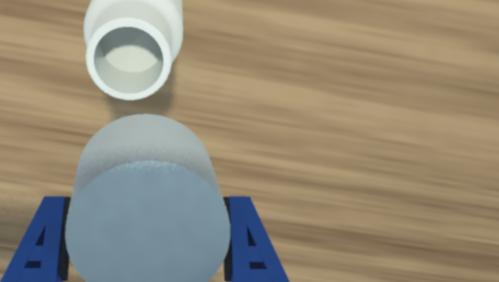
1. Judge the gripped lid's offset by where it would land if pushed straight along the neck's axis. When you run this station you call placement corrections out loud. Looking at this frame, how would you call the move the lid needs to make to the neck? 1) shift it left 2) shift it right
1
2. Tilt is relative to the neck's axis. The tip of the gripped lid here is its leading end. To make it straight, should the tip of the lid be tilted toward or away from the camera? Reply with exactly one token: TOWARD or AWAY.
TOWARD
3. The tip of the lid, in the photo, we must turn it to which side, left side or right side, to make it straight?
right
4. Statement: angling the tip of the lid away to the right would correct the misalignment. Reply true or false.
true
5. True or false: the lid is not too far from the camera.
False
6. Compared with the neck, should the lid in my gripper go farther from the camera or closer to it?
It should go closer to the camera.
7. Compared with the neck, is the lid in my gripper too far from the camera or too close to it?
It's too far from the camera.
